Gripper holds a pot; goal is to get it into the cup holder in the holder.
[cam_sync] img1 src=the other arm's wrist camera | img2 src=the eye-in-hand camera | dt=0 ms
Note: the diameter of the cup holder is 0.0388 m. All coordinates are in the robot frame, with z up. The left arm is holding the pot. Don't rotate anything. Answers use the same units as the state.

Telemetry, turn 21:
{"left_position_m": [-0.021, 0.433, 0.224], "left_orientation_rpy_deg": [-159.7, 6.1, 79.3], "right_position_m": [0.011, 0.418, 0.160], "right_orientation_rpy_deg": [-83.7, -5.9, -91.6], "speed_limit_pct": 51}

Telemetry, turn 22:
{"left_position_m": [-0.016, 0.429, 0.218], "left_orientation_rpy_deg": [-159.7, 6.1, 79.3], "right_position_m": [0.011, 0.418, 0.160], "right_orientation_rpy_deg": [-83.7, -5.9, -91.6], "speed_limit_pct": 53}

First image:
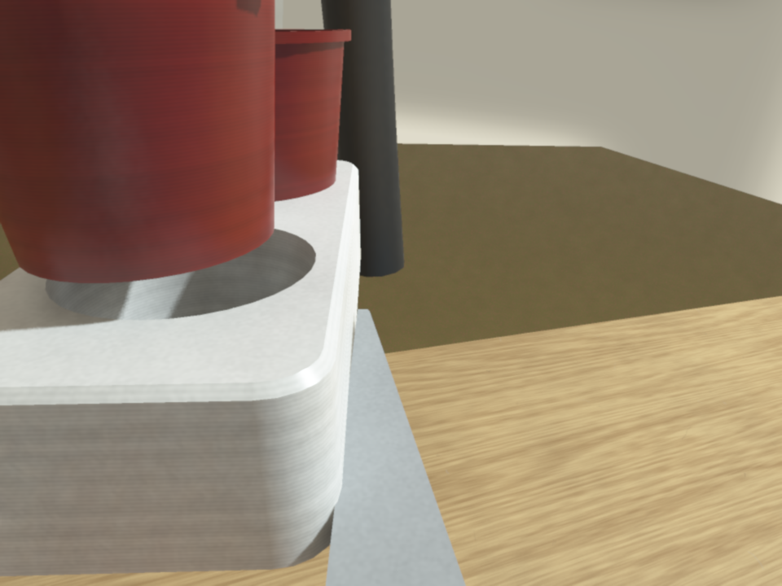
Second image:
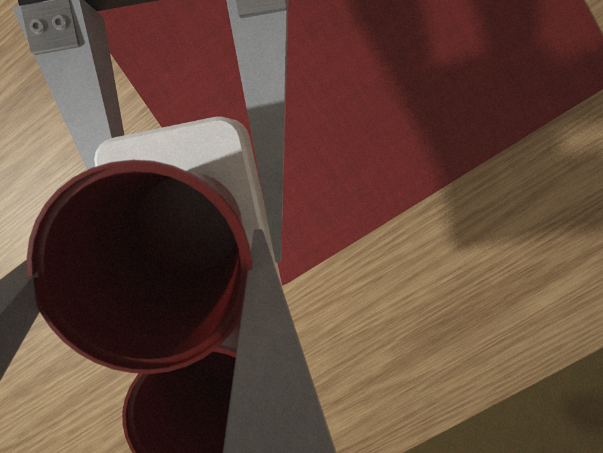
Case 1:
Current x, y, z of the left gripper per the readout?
[-0.016, 0.429, 0.218]
